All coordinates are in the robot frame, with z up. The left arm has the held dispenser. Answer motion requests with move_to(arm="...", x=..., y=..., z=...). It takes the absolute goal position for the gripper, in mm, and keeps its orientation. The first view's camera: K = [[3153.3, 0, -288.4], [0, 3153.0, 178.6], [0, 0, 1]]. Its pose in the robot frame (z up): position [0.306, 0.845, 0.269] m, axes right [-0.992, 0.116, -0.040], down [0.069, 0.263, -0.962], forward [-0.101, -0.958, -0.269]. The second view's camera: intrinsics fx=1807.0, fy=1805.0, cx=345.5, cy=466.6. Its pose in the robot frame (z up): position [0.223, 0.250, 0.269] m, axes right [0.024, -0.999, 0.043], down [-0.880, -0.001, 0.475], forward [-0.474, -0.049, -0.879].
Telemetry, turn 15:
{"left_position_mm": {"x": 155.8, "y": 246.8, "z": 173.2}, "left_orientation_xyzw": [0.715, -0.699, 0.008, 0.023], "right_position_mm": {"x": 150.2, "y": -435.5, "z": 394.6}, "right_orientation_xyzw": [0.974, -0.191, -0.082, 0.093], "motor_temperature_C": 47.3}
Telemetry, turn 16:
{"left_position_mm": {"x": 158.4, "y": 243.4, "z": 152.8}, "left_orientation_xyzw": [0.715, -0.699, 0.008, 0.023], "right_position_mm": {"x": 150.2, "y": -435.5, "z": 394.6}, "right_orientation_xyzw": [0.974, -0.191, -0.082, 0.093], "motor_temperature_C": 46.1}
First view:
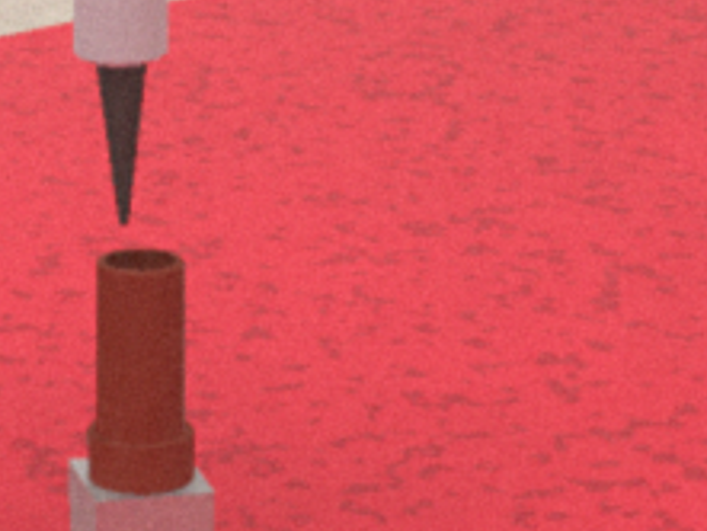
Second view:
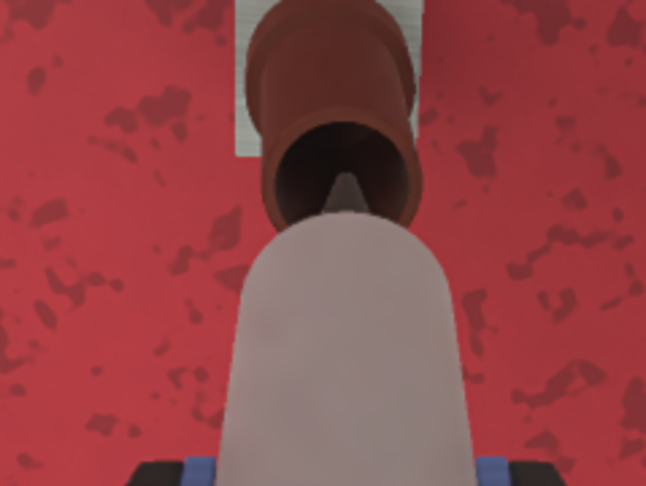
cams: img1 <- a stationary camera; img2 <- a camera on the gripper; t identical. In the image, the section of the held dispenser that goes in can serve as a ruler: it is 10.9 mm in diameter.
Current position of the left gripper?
{"x": 158.4, "y": 243.4, "z": 152.8}

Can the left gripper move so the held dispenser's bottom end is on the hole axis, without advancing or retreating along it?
move_to(arm="left", x=155.0, y=243.4, z=152.8)

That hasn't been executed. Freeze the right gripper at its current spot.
move_to(arm="right", x=150.2, y=-435.5, z=394.6)
